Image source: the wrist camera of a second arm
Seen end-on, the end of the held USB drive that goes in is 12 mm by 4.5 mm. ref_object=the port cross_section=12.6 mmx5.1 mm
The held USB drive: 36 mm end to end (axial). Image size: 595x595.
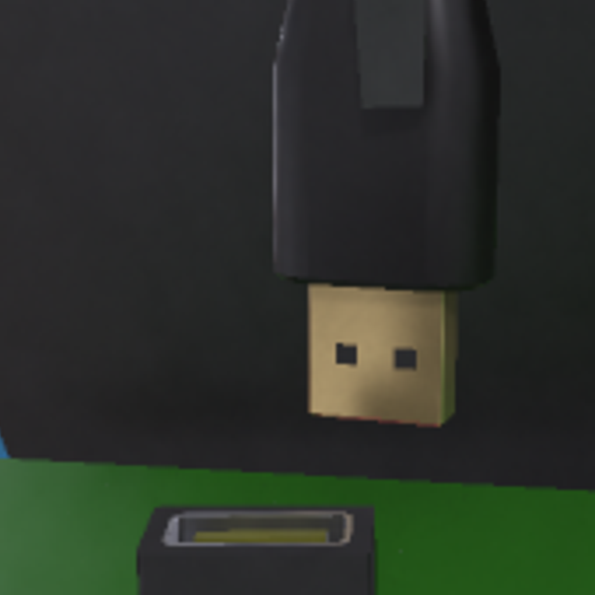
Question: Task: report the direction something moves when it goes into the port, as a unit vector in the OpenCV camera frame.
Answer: [0.02, 0.95, 0.30]

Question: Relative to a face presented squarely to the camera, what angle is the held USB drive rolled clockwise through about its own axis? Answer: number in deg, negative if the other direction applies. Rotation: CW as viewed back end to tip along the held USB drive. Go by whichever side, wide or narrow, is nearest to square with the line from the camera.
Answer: 17

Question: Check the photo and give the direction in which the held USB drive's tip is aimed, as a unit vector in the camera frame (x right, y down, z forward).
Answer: [-0.01, 0.98, 0.22]

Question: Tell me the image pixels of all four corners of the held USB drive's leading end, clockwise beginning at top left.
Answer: [309, 415], [326, 403], [455, 415], [441, 427]

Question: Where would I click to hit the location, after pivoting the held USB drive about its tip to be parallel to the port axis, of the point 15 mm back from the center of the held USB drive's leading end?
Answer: [379, 247]

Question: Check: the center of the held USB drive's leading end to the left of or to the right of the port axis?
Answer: right

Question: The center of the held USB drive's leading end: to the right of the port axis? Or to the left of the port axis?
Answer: right

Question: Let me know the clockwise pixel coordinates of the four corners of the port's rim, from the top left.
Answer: [177, 516], [347, 515], [344, 542], [167, 543]

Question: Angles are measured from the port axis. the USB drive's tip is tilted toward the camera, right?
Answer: yes

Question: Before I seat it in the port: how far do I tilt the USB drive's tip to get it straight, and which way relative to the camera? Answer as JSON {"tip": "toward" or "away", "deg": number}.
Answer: {"tip": "away", "deg": 4}

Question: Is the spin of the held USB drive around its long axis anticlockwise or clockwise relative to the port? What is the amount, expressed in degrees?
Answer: 16 deg clockwise

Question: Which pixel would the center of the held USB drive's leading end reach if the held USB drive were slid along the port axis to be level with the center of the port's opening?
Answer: [382, 418]

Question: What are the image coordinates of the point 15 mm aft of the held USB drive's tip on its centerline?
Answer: [384, 244]

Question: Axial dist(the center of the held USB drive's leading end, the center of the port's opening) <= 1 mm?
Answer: yes

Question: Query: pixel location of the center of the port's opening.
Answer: [259, 529]

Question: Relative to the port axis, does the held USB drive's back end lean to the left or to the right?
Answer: right

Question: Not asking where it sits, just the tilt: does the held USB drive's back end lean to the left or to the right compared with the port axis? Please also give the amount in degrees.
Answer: 2 deg right

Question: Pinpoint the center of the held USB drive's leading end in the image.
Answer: [382, 415]

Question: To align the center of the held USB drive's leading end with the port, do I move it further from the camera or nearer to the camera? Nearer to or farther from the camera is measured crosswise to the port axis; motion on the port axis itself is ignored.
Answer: nearer

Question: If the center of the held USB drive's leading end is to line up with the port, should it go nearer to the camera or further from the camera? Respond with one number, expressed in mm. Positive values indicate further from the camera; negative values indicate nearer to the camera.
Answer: -24.0

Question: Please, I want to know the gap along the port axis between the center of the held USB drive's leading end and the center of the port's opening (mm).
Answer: 0.3
